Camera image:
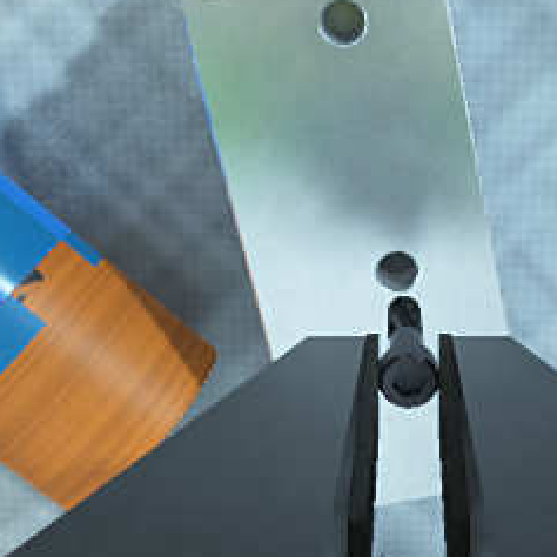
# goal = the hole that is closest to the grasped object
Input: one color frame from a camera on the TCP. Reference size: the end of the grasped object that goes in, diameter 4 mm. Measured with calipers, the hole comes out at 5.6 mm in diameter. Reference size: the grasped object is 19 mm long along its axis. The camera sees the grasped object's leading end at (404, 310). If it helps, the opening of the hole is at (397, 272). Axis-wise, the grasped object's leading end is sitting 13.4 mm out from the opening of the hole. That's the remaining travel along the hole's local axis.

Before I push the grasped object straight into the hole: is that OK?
Yes. It's lined up and straight, so slide it straight in.
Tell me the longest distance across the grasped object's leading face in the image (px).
33 px
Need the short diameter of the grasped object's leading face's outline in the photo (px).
31 px
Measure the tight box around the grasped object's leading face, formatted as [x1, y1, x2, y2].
[387, 294, 420, 325]
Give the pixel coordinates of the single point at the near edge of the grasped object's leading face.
(403, 294)
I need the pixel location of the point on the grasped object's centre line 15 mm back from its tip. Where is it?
(407, 364)
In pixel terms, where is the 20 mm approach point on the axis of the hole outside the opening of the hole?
(400, 333)
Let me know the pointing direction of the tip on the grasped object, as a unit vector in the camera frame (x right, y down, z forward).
[-0.03, -0.27, 0.96]
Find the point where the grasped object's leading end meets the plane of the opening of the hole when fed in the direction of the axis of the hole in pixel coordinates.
(401, 271)
